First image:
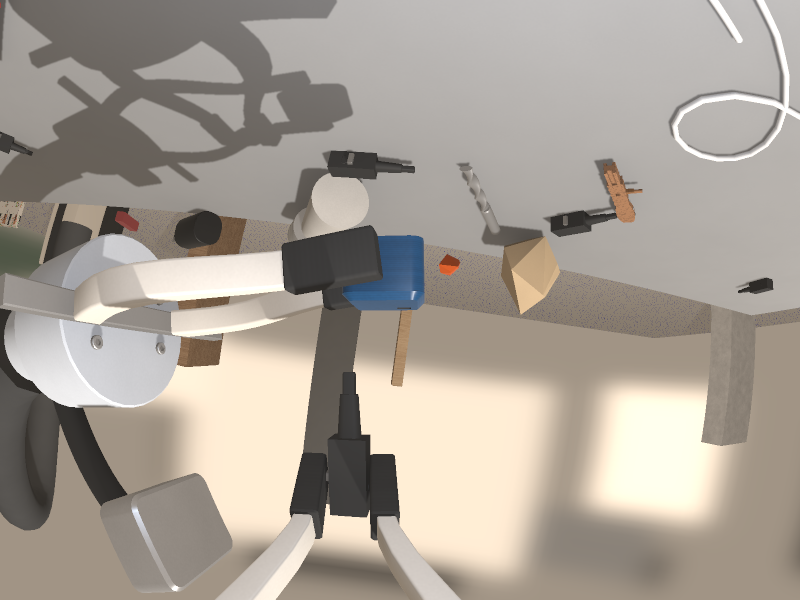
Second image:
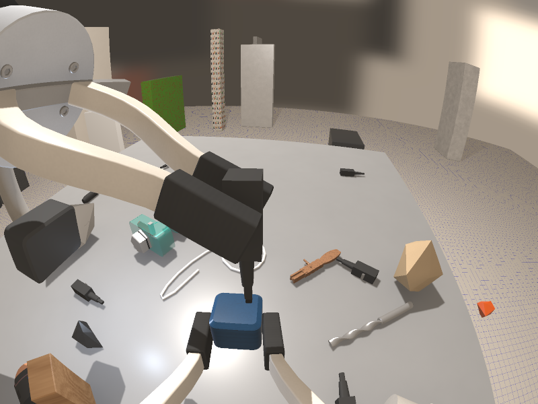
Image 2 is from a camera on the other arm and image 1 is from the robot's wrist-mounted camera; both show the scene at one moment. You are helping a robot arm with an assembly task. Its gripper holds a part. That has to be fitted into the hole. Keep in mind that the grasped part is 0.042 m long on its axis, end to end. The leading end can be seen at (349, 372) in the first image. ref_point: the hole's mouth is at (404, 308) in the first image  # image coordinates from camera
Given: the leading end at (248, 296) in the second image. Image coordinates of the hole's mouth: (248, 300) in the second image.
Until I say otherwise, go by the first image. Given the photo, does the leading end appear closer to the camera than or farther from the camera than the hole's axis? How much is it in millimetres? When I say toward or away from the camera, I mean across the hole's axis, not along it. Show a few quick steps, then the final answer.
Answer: The first image: leading end at (349, 372), hole at (404, 308)
The second image: leading end at (248, 296), hole at (248, 300)
Let g be the gap along the axis, d the offset away from the first image's camera, and s the offset to the right in the first image
s ≈ -15.6 mm
In the first image it looks 18.4 mm out along the axis: 0.99 g + 0.15 d + 0.01 s = 18.4
In the second image it looks -0.1 mm across the axis (right is positive): 0.97 d + 0.24 s = -0.1
Solving: g = 18.2 mm, d = 3.8 mm
=> 3.8 mm farther
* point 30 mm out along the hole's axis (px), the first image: (404, 414)
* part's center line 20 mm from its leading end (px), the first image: (349, 440)
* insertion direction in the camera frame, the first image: [0.00, -0.99, 0.17]
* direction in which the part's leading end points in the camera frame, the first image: [0.00, -0.99, 0.17]
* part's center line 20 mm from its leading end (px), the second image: (246, 247)
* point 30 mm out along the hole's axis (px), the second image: (246, 242)
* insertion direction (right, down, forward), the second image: [-0.01, 0.92, 0.40]
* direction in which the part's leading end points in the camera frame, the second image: [-0.01, 0.92, 0.40]
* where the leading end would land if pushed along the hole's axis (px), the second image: (250, 328)
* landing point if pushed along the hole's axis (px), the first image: (350, 309)
